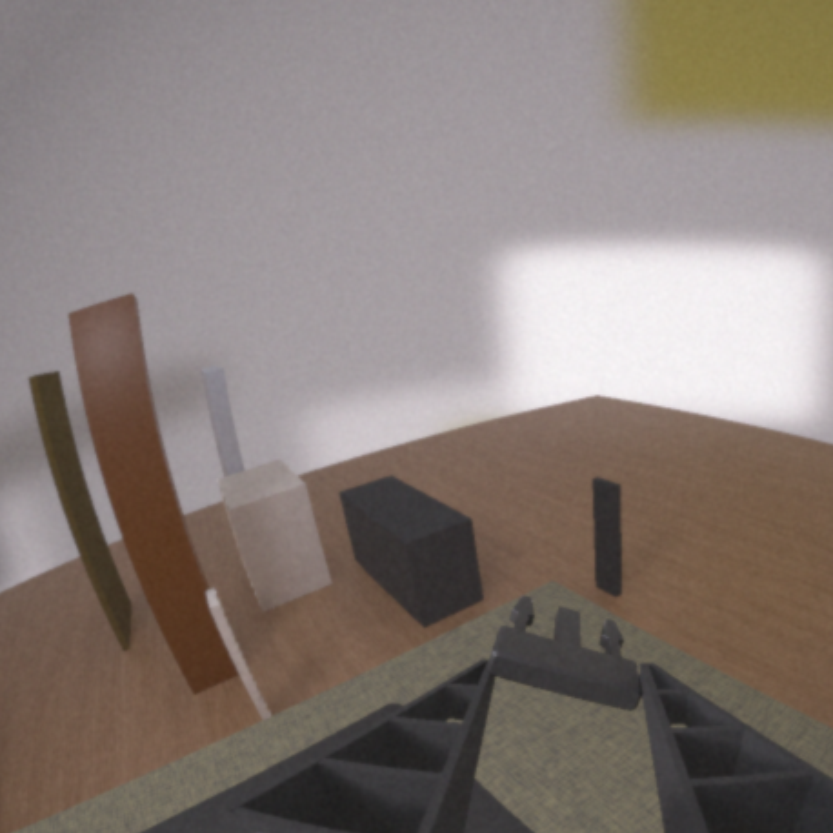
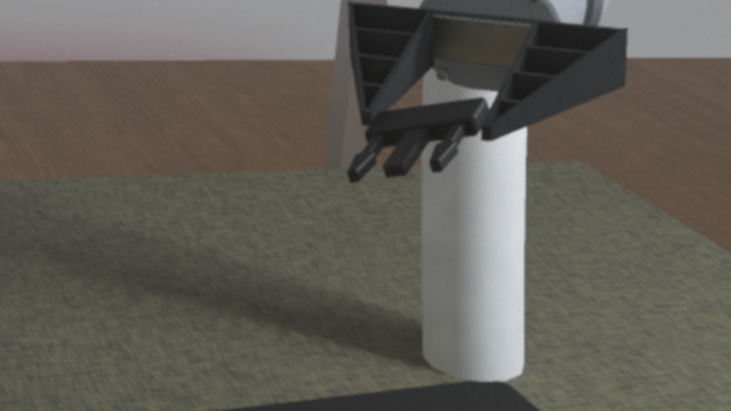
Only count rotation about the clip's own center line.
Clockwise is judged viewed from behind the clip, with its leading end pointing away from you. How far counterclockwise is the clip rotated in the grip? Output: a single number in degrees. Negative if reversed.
-15

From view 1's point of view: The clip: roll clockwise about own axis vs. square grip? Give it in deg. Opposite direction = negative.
+15

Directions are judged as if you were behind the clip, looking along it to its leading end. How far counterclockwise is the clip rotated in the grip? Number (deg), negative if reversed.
-15

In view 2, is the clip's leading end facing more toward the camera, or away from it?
toward

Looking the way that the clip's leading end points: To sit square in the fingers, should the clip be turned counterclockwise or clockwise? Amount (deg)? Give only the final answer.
counterclockwise, 15°

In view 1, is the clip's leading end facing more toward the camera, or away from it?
away
